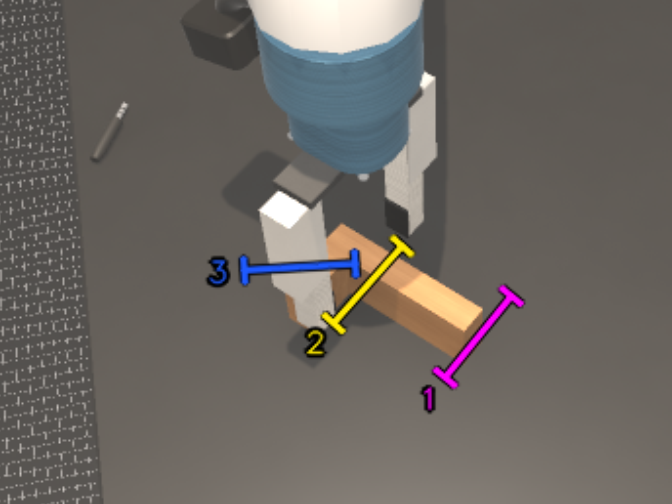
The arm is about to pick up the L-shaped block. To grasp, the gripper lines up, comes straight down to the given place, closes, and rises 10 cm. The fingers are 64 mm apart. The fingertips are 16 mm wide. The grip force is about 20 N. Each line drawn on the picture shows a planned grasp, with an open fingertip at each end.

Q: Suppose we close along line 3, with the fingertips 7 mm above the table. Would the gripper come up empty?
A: Yes.
